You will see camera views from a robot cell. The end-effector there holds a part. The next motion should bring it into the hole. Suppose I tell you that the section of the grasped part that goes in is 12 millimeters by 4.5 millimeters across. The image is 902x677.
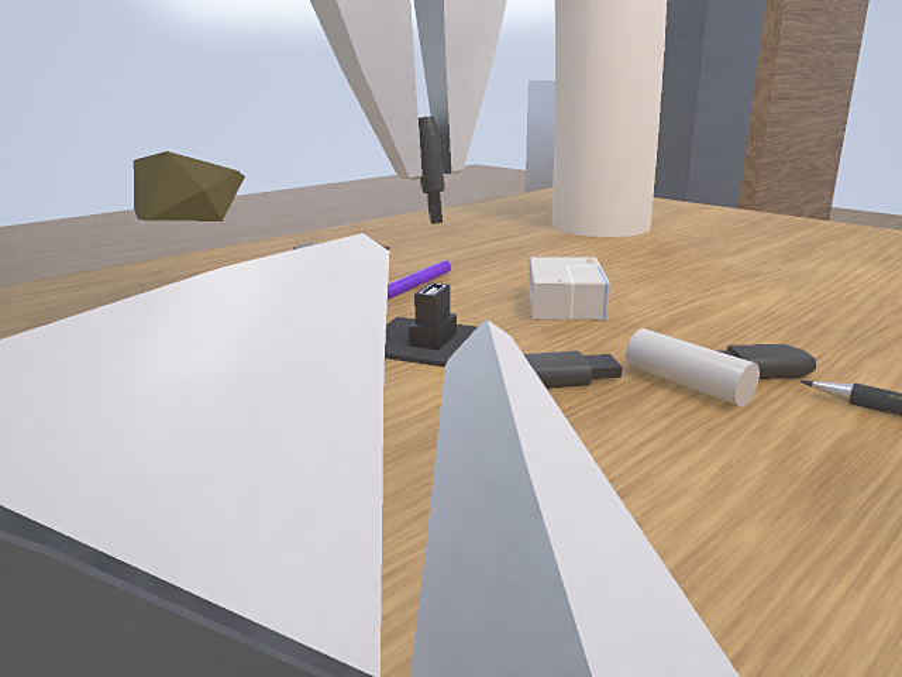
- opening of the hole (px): (432, 289)
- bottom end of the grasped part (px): (436, 221)
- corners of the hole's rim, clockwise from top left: (420, 292), (432, 284), (444, 285), (432, 294)
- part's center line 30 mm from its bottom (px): (427, 141)
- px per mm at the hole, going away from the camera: 0.7
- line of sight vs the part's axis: 81°
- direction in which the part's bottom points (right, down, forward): [0.10, 0.94, 0.32]
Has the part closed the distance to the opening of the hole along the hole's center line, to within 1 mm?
no
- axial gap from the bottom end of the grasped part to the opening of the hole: 26.8 mm
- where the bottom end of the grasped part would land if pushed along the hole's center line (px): (437, 287)
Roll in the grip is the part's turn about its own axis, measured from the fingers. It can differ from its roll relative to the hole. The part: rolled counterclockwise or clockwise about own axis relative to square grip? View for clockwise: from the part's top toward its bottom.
clockwise
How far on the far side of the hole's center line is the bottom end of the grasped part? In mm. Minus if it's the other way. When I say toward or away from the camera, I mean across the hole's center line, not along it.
2.3
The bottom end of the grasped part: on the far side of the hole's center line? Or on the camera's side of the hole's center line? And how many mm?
far side, 2.3 mm
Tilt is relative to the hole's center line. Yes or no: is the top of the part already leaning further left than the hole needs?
yes
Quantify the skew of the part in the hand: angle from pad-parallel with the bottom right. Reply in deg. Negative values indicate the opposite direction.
0
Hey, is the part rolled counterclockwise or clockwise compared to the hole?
counterclockwise
